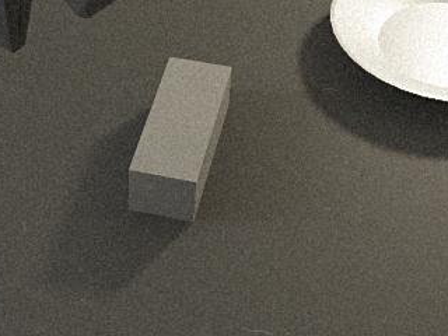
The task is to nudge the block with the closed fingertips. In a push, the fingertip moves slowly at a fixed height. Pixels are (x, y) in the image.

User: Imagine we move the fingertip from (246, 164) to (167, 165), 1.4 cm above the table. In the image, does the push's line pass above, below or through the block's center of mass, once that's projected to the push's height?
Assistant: Below it

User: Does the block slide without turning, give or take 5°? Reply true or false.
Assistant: false
